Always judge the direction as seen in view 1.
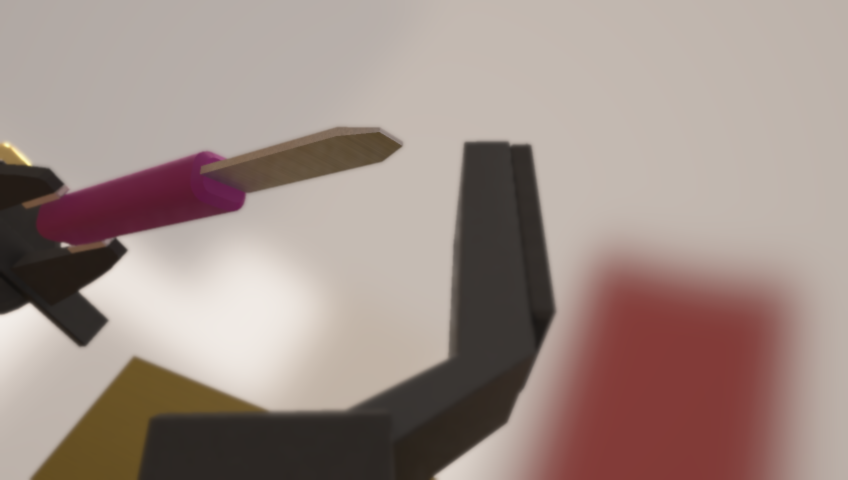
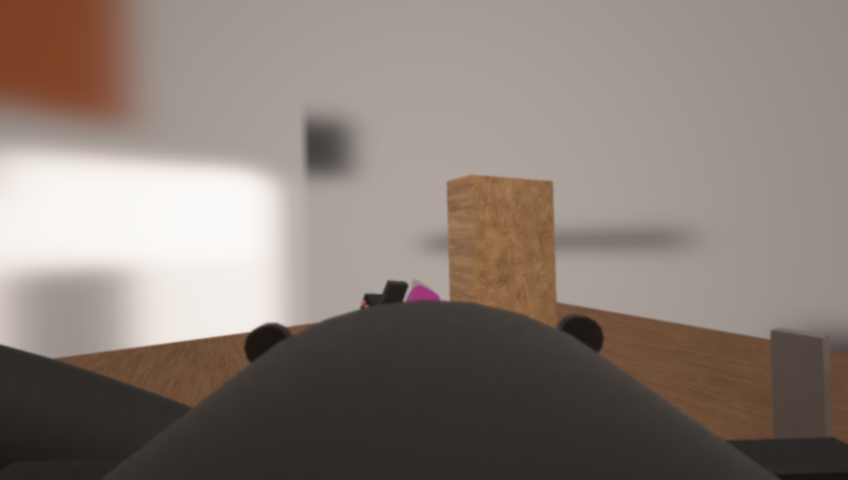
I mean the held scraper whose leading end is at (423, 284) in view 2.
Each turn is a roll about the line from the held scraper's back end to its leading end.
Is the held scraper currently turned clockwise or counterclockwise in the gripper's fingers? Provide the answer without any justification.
counterclockwise

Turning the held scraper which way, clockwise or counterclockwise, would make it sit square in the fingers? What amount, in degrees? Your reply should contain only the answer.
clockwise, 32 deg

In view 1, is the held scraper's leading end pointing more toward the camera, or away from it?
toward
